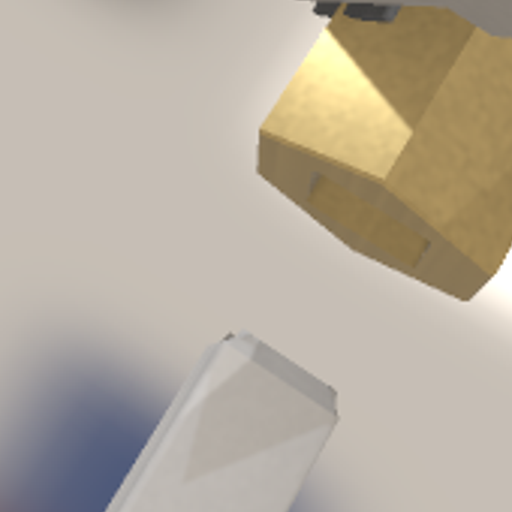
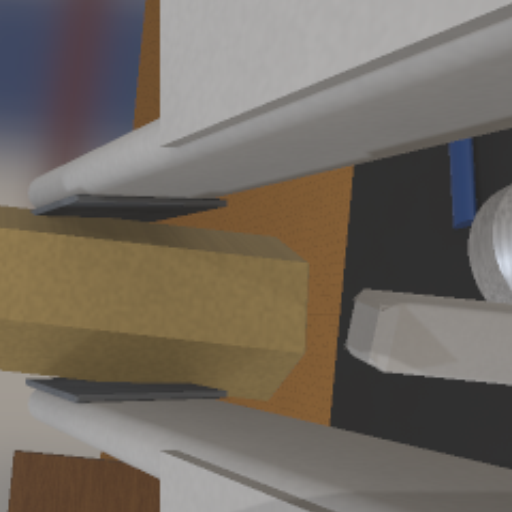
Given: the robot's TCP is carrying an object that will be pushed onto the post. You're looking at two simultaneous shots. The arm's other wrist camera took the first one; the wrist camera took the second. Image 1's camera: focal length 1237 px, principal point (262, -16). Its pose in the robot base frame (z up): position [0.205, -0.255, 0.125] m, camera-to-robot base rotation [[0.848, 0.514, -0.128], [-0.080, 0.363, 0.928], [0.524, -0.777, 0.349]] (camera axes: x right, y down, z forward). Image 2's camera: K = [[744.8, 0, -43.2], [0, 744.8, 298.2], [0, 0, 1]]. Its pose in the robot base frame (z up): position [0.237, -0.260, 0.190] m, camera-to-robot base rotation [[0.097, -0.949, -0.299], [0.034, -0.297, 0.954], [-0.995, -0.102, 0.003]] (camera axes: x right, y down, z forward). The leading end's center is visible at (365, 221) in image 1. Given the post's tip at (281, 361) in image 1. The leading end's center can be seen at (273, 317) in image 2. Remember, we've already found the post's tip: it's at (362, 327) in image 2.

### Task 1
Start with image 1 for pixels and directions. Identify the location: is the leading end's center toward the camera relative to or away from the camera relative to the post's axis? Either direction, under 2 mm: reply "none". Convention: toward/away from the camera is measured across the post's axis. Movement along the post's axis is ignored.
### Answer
none
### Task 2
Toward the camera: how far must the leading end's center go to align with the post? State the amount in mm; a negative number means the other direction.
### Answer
0.1
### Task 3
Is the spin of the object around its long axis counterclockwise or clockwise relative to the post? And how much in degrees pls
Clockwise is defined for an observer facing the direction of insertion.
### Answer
clockwise, 10°
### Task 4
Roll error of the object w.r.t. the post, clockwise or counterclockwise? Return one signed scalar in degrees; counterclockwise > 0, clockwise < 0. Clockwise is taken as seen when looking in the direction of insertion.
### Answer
-10
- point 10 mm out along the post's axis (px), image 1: (351, 241)
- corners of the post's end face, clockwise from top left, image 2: (353, 293), (384, 305), (371, 363), (342, 348)
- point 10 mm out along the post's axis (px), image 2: (288, 320)
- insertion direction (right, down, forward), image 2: [0.99, 0.10, 0.00]
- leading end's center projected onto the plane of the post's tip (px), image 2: (362, 326)
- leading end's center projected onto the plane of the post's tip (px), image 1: (282, 361)
